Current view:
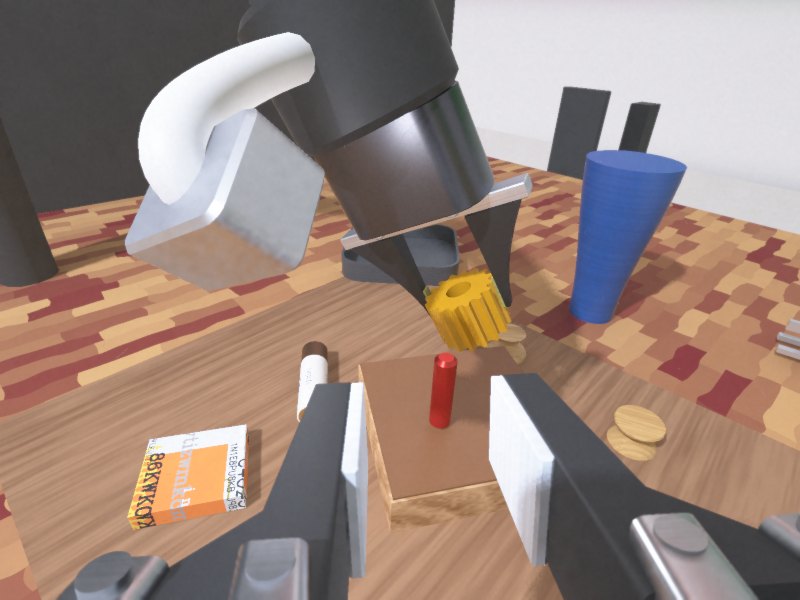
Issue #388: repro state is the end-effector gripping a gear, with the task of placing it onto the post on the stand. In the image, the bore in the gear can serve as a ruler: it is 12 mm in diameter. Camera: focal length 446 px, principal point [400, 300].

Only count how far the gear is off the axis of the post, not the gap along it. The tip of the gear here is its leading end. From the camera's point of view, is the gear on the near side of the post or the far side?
The near side.
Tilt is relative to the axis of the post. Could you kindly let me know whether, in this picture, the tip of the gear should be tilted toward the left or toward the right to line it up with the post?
The tip should be tilted toward the left.
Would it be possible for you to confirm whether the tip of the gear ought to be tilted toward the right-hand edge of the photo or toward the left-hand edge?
It ought to be tilted toward the left-hand edge.
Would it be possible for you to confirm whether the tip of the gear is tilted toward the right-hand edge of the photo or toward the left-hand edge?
It is tilted toward the right-hand edge.
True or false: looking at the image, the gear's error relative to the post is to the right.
True
